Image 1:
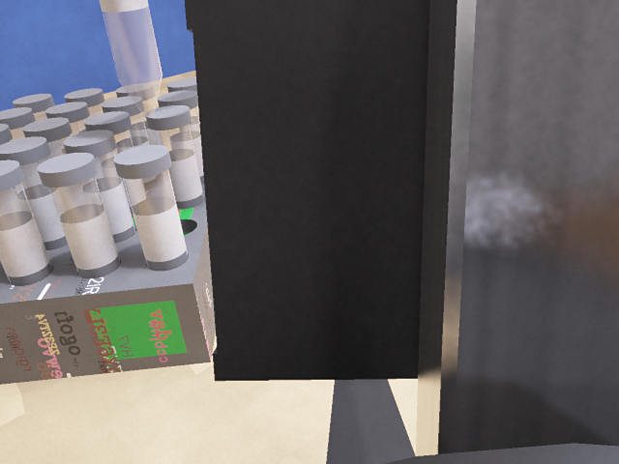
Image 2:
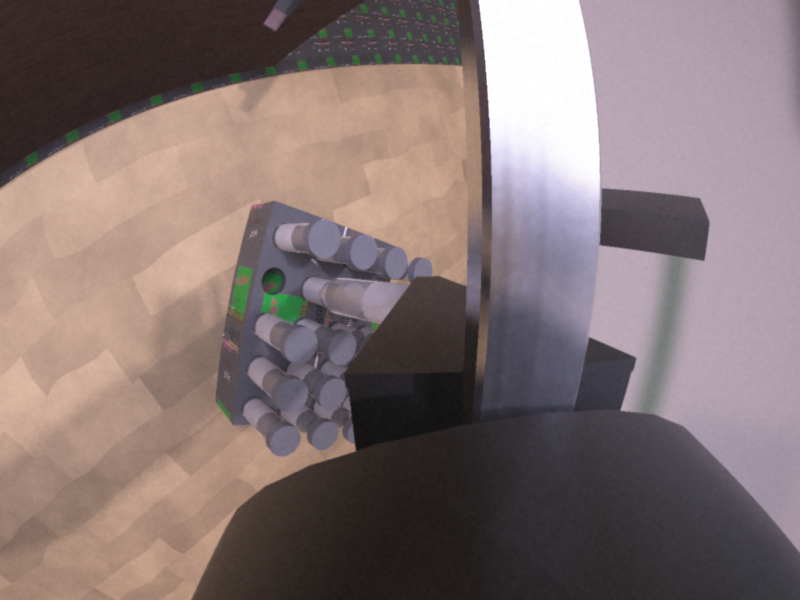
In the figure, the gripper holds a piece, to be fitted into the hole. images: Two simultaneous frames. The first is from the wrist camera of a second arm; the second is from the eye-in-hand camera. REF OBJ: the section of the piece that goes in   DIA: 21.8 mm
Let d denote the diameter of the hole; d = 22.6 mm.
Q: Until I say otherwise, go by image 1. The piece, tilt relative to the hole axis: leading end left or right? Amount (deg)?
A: 1° left
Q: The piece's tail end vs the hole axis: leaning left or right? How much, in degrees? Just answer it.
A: 1° right
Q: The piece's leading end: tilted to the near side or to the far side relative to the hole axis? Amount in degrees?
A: 4° to the far side
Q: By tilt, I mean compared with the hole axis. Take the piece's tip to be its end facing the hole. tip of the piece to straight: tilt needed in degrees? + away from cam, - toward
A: -4°
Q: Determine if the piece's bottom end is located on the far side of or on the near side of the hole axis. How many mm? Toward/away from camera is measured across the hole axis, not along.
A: 1.0 mm to the near side
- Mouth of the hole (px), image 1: (178, 227)
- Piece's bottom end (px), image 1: (149, 114)
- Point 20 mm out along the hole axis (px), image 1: (171, 197)
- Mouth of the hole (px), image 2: (273, 281)
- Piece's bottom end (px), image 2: (322, 293)
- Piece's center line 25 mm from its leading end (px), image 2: (345, 296)
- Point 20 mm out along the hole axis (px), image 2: (285, 284)
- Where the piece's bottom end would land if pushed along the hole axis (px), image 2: (275, 280)
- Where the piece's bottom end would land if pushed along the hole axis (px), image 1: (175, 229)
